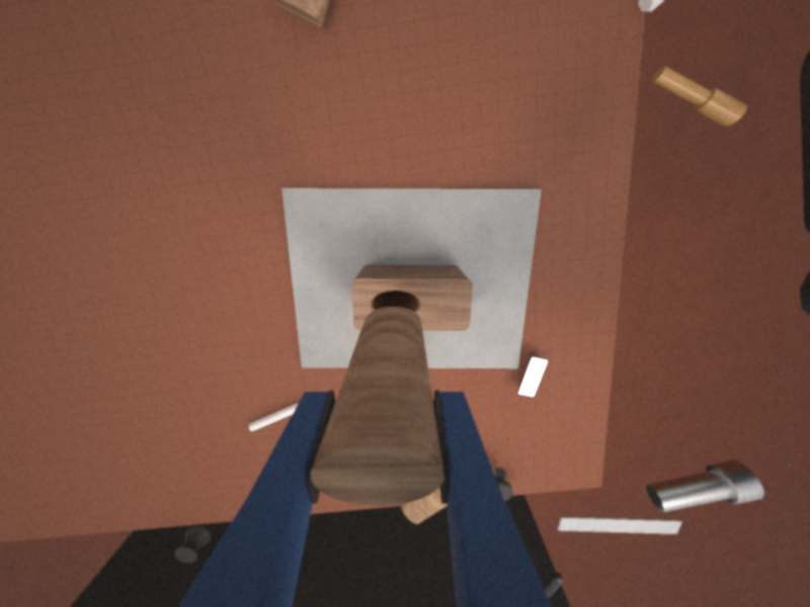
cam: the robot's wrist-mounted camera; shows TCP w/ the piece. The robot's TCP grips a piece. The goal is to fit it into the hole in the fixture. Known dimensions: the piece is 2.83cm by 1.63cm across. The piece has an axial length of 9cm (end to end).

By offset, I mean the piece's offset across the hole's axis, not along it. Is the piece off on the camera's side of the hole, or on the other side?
the camera's side
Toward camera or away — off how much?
2.9 mm toward the camera.
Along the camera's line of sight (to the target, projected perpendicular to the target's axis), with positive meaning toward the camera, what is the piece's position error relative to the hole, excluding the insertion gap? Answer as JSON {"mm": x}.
{"mm": 2.9}
